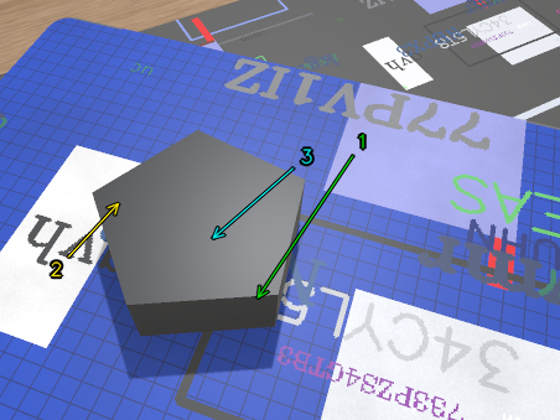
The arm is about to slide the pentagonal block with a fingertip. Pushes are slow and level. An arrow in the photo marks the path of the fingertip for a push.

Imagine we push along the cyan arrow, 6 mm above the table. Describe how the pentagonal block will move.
It slides along with almost no turn.
